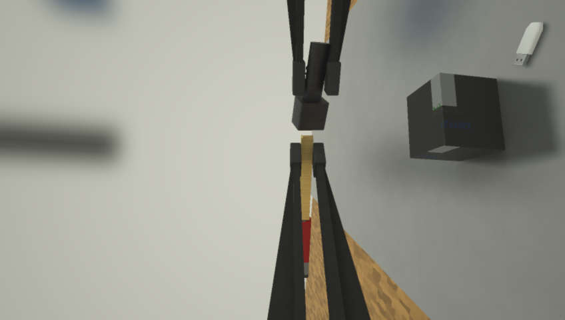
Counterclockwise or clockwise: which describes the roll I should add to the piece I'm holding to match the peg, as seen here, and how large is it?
Clockwise, 16°.
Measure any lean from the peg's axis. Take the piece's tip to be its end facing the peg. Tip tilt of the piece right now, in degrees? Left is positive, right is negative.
+6°
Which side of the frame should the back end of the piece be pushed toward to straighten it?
Left
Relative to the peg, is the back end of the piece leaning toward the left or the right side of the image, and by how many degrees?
Toward the right side, 6 degrees
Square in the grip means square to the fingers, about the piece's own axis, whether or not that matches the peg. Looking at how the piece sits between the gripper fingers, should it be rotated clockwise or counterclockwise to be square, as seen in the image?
Clockwise
